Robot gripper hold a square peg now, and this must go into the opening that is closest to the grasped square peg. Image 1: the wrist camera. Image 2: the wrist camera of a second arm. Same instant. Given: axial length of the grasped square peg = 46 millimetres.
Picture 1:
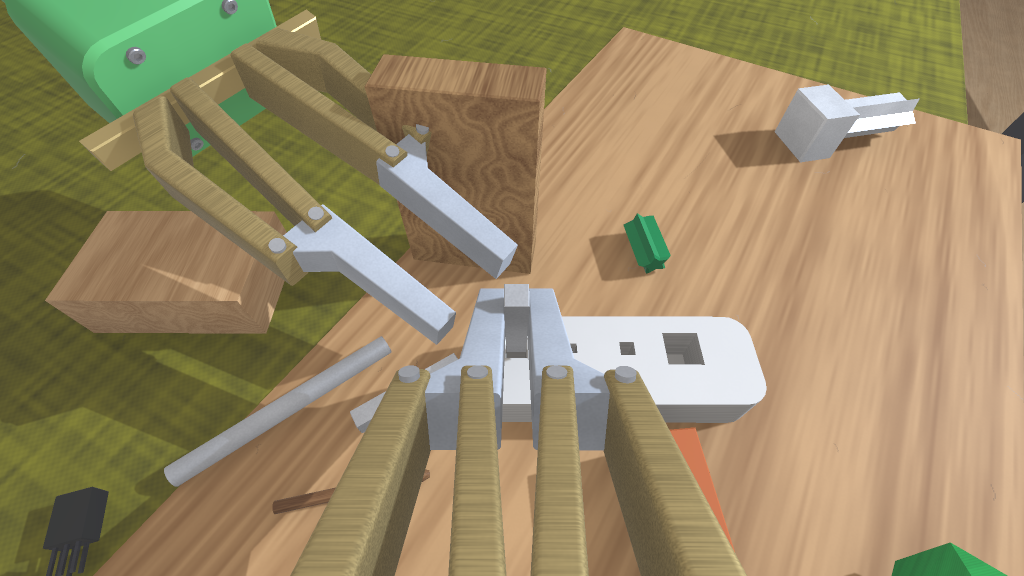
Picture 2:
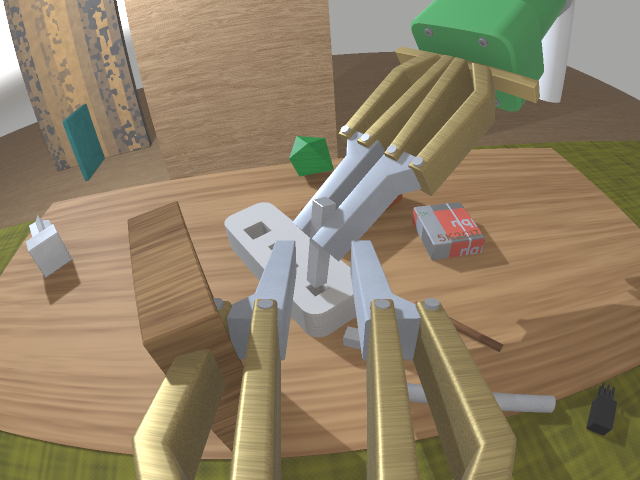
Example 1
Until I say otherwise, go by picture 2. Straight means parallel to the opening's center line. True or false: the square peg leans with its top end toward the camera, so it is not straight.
False

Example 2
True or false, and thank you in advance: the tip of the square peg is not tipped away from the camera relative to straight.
True

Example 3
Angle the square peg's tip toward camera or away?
away

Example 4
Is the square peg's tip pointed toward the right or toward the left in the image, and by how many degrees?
Toward the left, 9°

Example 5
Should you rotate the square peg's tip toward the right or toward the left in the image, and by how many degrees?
Toward the right, 9°

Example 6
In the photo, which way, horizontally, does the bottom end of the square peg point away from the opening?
Left
